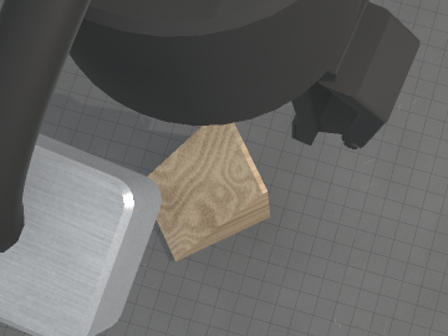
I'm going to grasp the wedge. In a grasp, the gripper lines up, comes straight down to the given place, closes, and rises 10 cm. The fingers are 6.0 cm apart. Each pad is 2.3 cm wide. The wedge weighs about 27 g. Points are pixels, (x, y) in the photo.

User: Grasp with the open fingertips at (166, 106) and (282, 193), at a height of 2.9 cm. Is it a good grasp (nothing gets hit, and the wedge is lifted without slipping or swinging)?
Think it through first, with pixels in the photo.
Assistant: Way in: clear.
The fingers overlap it by 2.0 cm from their tips.
Width at the pads: 4.2 cm
Once gripped, the pads press on it about 10° from head-on.
Weight: about 27 g
Center of mass: (216, 185), 1.2 cm horizontally from the middle of where it's gripped
The pads can hold that.
Answer: Yes
